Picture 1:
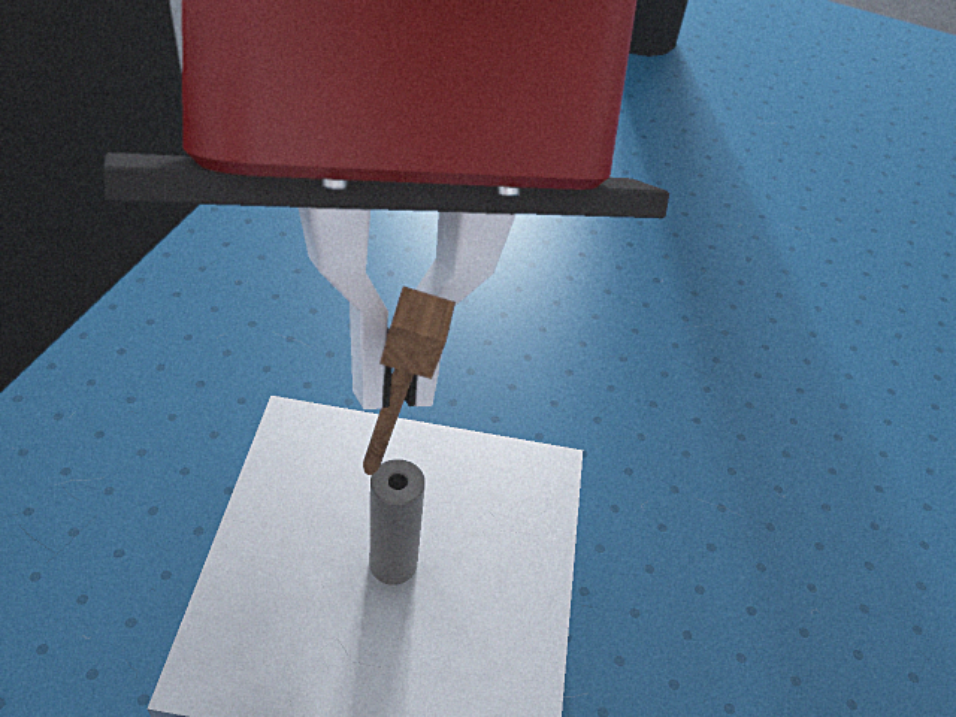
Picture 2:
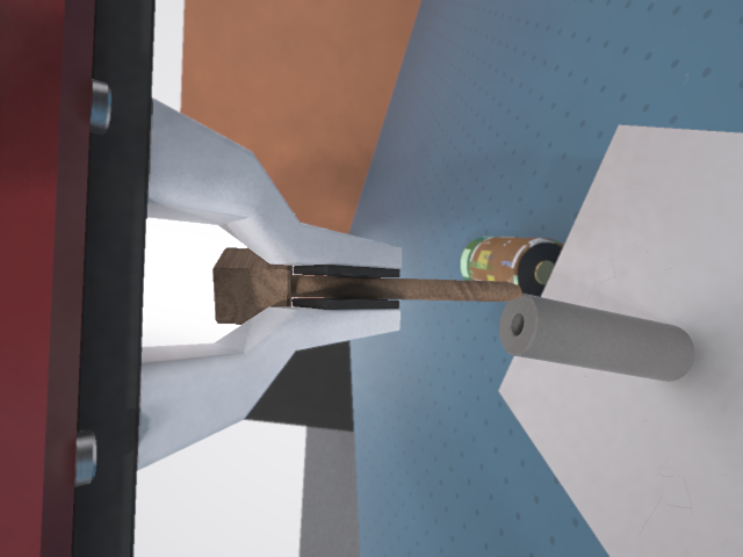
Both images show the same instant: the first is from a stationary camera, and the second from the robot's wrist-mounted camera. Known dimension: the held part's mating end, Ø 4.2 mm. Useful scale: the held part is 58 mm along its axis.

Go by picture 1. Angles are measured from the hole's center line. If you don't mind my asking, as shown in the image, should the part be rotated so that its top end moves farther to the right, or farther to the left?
Its top end should move 10° farther to the left.
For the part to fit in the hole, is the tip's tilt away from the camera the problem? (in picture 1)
Yes
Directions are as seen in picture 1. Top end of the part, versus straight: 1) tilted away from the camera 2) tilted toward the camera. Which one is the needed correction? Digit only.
1
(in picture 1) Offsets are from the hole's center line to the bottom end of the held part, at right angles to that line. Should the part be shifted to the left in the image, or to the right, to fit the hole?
It should be shifted to the right.
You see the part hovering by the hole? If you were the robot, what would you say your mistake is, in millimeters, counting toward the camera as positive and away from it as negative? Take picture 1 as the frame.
-1 mm
